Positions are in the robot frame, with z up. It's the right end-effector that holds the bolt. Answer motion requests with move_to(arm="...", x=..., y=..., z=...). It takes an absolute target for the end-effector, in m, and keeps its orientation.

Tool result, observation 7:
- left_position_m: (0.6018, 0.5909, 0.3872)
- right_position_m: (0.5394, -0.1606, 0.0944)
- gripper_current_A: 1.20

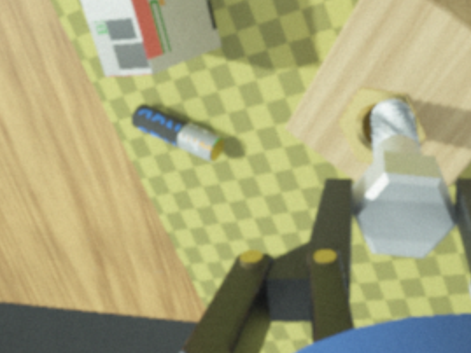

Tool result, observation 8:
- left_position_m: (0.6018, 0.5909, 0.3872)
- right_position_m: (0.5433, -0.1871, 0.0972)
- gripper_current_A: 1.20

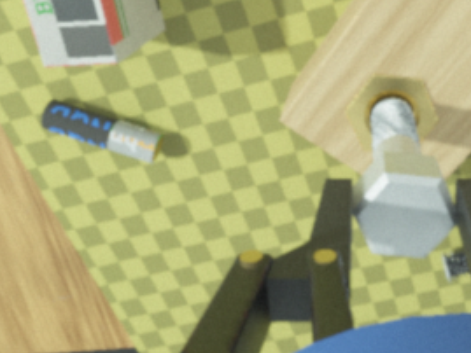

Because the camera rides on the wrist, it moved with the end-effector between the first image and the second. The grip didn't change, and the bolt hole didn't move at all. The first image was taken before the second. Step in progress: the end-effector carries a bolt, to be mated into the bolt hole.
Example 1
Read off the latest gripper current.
1.20 A
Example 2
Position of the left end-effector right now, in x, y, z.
(0.6018, 0.5909, 0.3872)
